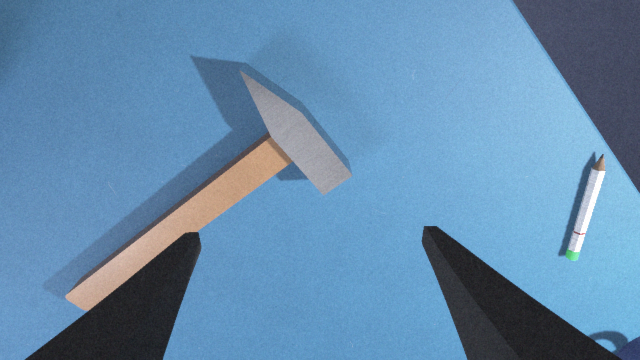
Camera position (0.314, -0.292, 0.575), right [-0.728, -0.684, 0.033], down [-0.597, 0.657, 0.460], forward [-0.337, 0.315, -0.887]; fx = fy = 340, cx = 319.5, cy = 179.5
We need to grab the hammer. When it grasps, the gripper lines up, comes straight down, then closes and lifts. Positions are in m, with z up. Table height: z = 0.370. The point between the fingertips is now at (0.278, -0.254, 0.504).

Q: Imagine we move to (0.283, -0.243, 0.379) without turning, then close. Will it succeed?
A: Yes.

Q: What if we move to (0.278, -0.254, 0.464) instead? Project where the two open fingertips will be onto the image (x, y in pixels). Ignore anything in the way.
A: (231, 170) and (389, 166)

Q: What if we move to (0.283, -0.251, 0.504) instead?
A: (176, 236) and (401, 230)

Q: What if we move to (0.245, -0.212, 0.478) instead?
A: (228, 307) and (371, 303)
